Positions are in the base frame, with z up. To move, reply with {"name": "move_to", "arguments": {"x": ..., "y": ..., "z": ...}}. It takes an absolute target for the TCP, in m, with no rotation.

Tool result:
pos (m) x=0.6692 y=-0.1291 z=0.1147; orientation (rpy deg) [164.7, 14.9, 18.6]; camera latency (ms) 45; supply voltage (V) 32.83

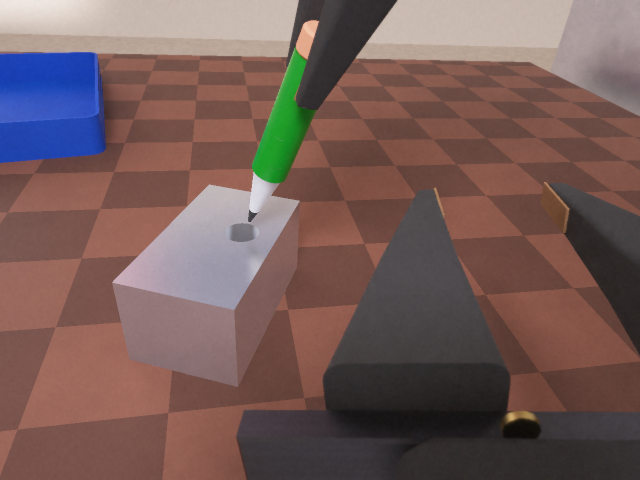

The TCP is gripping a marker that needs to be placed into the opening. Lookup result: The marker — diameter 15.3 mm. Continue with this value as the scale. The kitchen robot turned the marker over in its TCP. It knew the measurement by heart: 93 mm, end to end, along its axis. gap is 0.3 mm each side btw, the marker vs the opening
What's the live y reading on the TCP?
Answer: -0.1291
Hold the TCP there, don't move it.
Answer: {"name": "move_to", "arguments": {"x": 0.6692, "y": -0.1291, "z": 0.1147}}
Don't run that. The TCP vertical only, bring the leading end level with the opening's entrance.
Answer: {"name": "move_to", "arguments": {"x": 0.6692, "y": -0.1291, "z": 0.1088}}
